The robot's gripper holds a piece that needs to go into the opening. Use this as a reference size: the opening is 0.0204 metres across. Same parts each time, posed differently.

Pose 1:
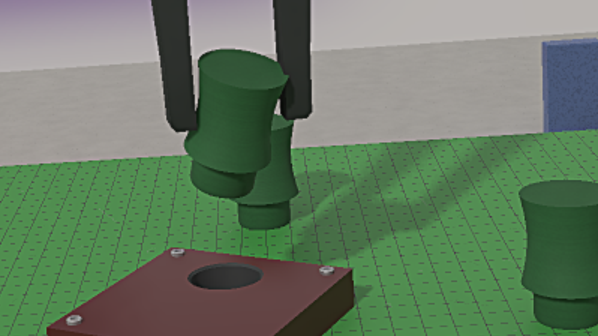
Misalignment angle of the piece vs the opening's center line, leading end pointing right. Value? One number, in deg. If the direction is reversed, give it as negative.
-13
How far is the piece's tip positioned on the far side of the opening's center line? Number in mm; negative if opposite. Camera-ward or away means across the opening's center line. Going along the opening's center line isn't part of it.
-5.7
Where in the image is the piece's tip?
(221, 182)
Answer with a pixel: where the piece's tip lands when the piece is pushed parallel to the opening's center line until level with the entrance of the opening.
(228, 282)

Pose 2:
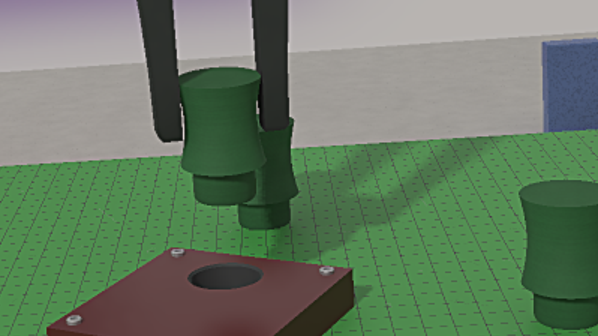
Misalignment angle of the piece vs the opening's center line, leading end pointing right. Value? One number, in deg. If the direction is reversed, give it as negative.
0
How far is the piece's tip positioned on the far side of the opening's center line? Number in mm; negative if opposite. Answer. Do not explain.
6.8
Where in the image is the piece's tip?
(225, 196)
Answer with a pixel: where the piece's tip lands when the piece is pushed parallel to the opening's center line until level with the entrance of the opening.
(230, 267)

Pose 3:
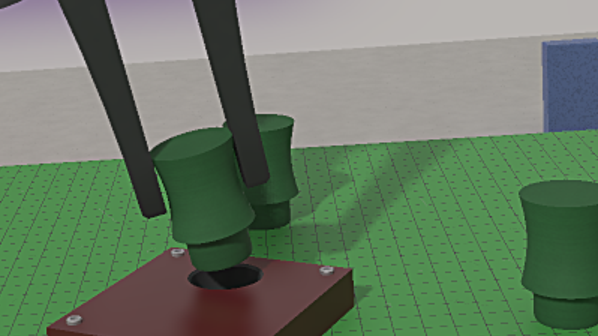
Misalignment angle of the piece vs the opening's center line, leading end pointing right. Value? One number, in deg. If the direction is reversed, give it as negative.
11
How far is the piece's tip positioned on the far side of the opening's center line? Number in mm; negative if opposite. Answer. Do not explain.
0.4
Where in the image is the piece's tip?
(222, 257)
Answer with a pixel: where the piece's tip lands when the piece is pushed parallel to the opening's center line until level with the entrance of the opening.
(224, 275)

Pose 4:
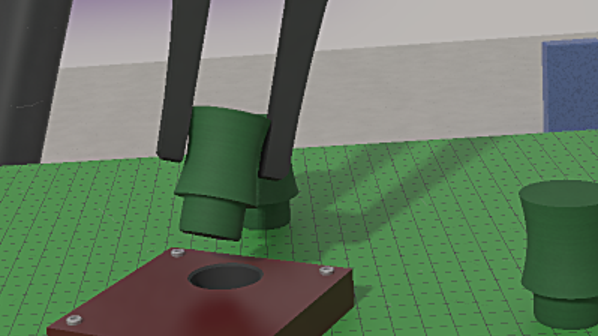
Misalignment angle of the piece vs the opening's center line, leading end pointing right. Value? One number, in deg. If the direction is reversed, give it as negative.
-14
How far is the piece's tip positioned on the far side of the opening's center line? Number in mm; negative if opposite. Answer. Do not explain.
0.8
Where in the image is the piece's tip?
(209, 235)
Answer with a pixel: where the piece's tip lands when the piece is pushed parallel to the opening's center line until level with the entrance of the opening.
(212, 275)

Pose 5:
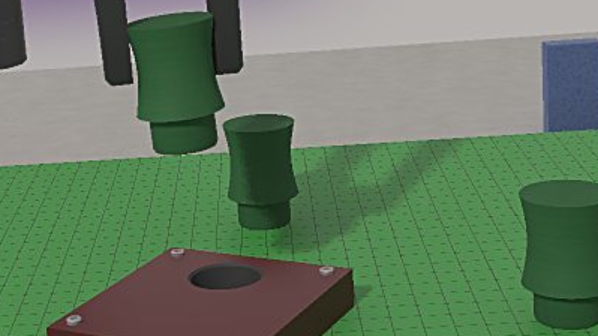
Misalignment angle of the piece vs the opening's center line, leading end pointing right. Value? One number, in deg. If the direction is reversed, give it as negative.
3
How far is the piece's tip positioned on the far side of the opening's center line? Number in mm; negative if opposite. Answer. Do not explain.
-8.1
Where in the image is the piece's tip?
(185, 146)
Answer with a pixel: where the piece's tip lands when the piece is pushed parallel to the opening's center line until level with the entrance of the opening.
(197, 288)

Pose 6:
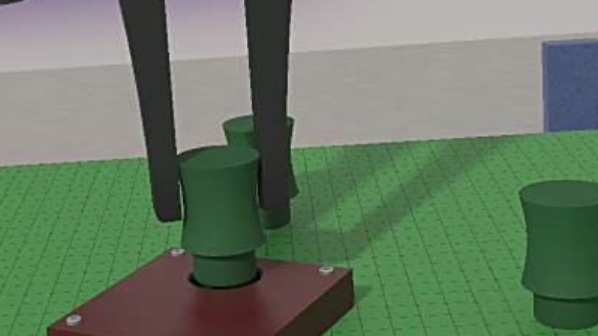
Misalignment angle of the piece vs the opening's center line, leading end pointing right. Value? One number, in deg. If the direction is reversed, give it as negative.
0
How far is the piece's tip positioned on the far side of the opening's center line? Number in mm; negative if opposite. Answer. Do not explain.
0.0
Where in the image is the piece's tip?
(225, 275)
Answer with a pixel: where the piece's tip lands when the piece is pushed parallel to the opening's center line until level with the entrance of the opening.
(225, 275)

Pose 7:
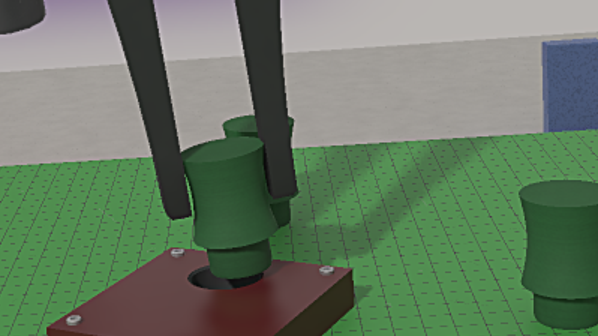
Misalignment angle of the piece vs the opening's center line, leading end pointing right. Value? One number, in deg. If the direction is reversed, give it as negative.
6
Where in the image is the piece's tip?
(241, 267)
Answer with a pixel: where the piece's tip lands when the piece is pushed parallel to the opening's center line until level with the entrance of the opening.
(242, 274)

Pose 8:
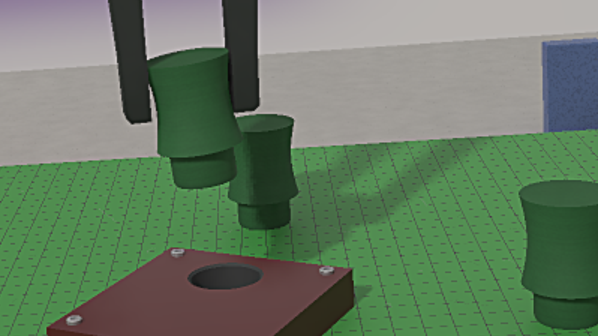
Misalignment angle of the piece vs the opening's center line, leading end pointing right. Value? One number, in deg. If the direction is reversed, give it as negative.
5
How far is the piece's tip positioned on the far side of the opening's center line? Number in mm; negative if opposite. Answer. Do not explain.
-2.8
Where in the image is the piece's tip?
(206, 179)
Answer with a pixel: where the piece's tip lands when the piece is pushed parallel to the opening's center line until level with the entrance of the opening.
(213, 280)
